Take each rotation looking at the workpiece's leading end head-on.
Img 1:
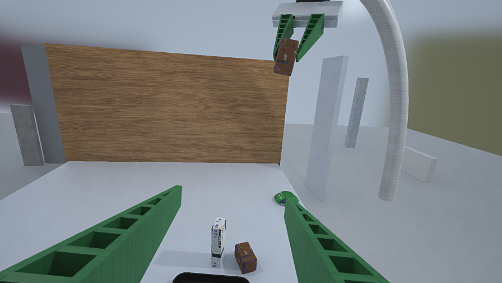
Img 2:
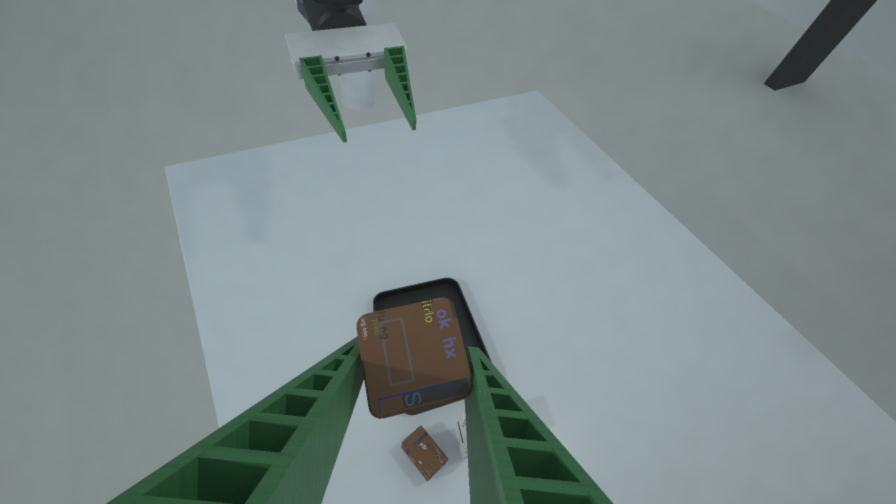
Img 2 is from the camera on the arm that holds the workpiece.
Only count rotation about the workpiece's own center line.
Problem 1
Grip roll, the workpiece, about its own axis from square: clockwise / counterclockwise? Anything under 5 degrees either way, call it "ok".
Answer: Clockwise
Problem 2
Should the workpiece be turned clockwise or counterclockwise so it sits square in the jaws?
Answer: Counterclockwise
